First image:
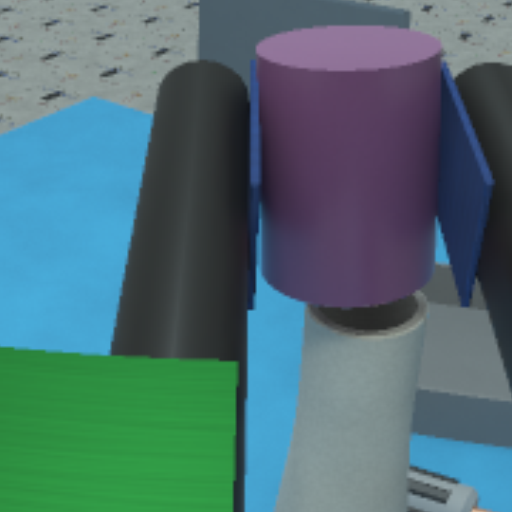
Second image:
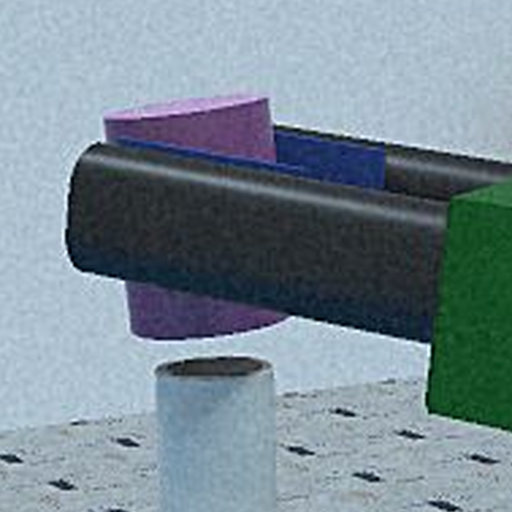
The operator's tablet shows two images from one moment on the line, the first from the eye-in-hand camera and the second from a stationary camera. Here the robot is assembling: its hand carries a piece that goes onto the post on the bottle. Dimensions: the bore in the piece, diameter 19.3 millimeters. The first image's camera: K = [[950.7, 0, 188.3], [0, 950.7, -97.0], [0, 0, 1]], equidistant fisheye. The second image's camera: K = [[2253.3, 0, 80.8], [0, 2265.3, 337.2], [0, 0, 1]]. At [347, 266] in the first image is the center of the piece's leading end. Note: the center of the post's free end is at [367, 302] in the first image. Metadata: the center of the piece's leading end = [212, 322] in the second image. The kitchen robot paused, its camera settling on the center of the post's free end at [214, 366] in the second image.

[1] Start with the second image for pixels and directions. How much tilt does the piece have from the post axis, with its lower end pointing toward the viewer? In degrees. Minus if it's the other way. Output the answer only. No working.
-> 0
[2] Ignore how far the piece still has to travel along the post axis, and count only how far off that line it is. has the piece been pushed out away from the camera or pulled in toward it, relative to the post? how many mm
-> pulled in toward the camera, 4.0 mm
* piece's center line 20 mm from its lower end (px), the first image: [349, 132]
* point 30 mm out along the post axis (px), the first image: [384, 112]
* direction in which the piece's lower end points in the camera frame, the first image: [0.04, 1.00, 0.09]
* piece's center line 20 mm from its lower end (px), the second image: [195, 187]
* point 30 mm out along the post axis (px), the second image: [209, 165]
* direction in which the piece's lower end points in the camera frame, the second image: [0.13, 0.98, 0.17]
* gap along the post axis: 7.3 mm
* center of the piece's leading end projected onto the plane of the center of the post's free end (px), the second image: [213, 371]
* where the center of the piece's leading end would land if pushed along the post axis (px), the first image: [343, 309]
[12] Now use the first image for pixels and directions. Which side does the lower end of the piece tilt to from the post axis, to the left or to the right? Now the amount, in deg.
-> 4° right
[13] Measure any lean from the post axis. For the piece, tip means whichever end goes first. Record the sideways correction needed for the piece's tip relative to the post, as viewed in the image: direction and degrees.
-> Left, 4°
